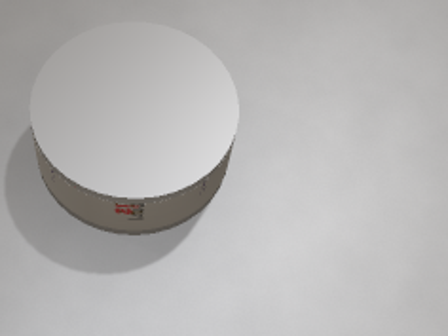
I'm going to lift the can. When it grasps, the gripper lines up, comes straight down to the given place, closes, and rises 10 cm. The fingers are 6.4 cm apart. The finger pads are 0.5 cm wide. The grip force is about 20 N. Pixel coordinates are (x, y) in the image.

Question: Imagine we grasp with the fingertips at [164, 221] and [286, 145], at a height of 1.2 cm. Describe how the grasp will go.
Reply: A finger hits the can on the way in.
